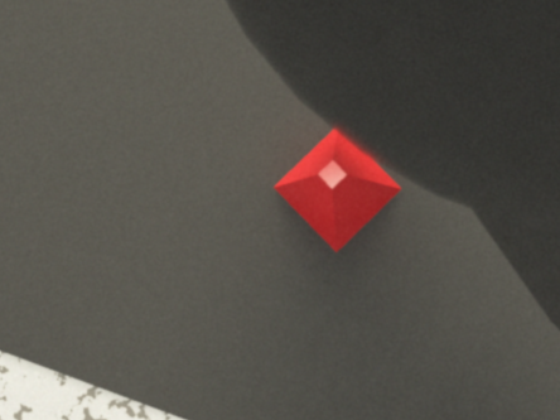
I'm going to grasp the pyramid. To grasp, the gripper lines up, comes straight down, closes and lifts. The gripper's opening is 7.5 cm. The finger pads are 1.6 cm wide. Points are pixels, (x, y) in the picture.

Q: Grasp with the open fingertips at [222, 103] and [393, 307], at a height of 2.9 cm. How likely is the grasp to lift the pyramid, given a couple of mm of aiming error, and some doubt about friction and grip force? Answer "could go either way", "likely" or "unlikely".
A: could go either way
